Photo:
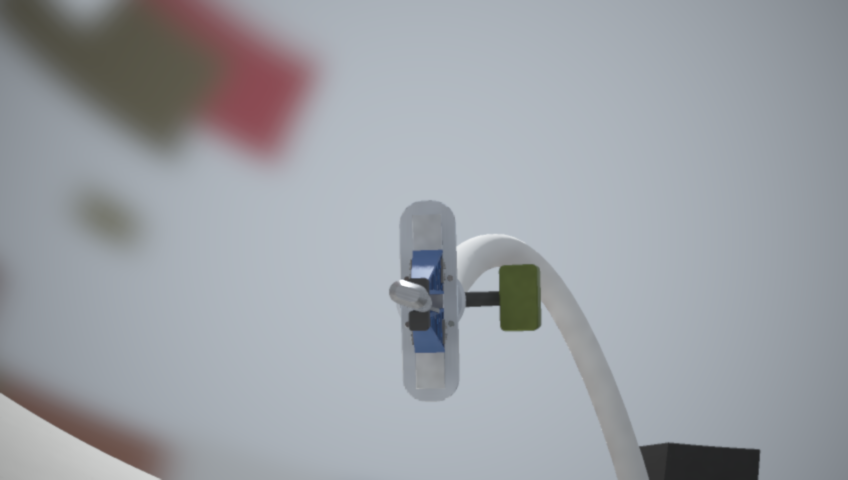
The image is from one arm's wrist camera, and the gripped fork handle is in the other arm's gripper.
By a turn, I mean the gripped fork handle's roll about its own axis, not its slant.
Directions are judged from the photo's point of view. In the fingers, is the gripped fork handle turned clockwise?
Yes

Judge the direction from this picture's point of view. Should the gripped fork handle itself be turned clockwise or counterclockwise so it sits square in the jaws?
Counterclockwise
